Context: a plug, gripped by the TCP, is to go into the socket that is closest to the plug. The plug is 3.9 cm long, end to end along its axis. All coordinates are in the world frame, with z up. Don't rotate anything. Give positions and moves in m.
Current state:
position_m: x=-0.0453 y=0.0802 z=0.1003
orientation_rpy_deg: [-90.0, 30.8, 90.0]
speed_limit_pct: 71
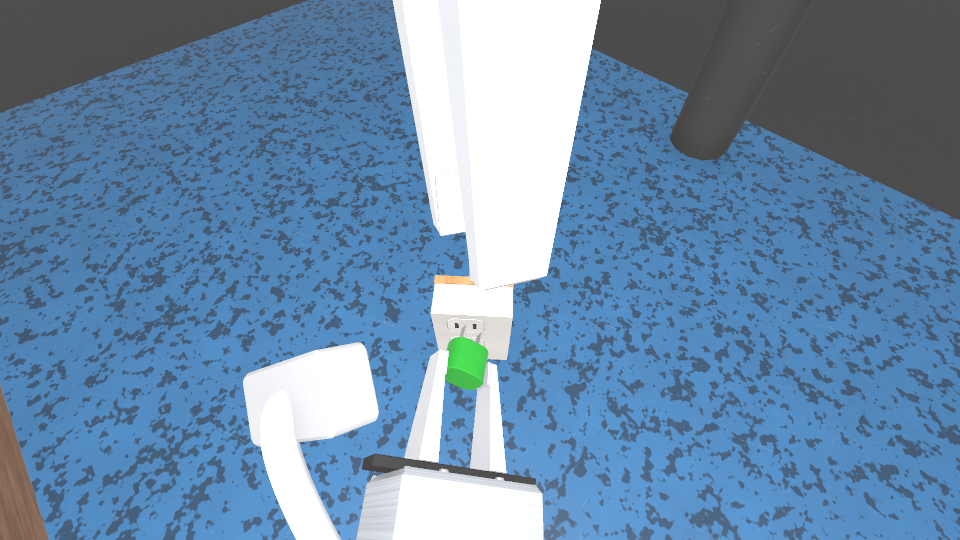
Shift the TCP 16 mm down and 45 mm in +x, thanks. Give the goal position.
x=-0.0003 y=0.0802 z=0.0843
